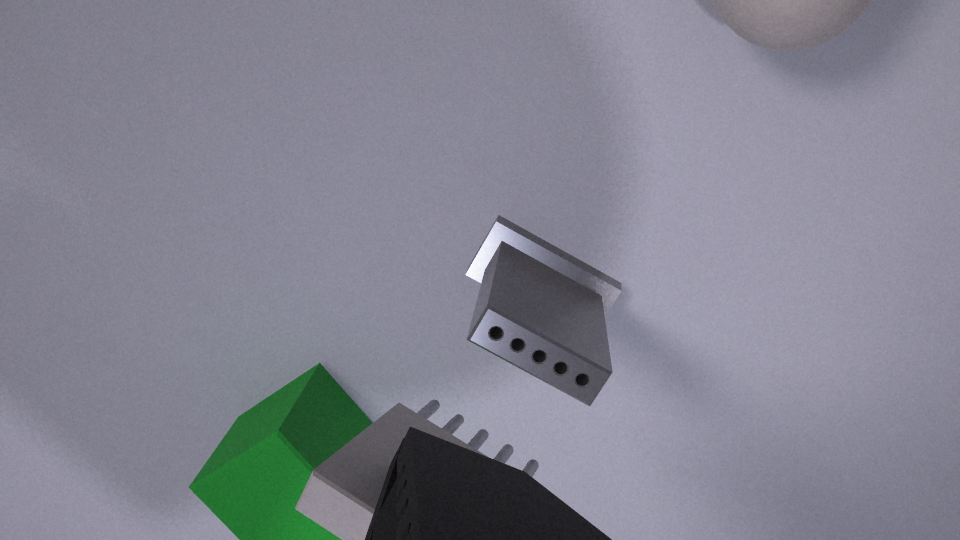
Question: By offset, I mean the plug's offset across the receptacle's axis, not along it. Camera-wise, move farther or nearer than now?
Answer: Nearer

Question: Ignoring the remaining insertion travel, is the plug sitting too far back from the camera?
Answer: Yes.

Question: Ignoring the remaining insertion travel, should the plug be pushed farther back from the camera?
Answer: No.

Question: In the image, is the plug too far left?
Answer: Yes

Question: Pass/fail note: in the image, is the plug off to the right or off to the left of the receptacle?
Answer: Off to the left

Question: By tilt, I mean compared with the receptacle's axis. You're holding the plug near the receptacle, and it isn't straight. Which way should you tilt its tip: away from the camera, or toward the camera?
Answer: toward

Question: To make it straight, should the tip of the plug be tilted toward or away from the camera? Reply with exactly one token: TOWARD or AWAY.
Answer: TOWARD

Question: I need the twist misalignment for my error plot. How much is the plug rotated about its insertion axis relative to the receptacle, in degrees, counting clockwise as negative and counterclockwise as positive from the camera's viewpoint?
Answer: 3.4°

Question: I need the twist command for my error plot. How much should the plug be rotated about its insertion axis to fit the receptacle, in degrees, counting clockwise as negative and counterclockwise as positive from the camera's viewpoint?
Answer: -3.4°

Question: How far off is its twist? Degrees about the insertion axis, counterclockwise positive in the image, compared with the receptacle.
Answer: +3.4

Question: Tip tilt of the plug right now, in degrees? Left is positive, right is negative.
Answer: -12.7°
